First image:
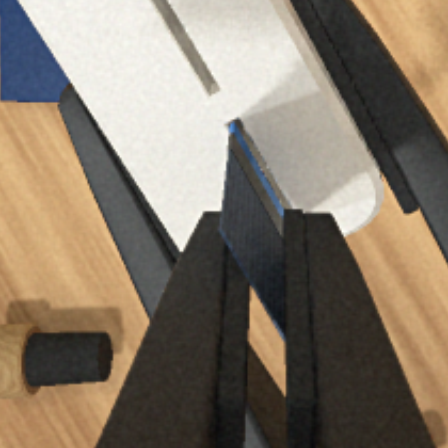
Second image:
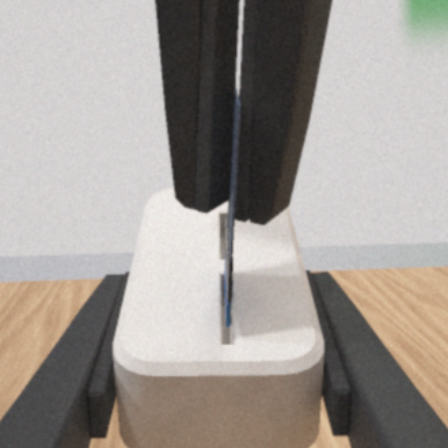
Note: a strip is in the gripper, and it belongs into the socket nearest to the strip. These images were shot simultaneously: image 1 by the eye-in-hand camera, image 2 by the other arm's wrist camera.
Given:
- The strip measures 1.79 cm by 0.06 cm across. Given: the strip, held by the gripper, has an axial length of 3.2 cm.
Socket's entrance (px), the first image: [264, 176]
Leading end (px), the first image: [263, 177]
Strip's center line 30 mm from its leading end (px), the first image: [261, 287]
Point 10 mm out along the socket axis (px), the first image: [264, 215]
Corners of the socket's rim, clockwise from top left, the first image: [226, 124], [237, 119], [302, 226], [290, 231]
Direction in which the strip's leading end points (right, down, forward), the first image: [0.01, -0.20, 0.98]
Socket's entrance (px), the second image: [226, 305]
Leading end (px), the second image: [226, 297]
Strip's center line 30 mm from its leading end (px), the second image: [235, 110]
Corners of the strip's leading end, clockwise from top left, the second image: [223, 272], [227, 273], [230, 326], [225, 326]
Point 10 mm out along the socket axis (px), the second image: [226, 248]
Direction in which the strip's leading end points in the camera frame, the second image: [-0.04, 0.97, 0.23]
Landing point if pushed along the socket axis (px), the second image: [226, 303]
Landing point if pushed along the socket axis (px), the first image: [263, 173]
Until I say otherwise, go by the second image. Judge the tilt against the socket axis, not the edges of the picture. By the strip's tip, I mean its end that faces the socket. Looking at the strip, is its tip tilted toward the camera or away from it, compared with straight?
toward
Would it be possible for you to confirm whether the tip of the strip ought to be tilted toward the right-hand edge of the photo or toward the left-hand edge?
It ought to be tilted toward the right-hand edge.
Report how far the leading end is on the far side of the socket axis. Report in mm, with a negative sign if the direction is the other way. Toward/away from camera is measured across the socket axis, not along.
+0.5
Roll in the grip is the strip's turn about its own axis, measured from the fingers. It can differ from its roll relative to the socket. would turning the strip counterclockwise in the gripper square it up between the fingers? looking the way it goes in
no
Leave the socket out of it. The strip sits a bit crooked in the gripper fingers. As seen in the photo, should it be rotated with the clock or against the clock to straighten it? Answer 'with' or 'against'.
with
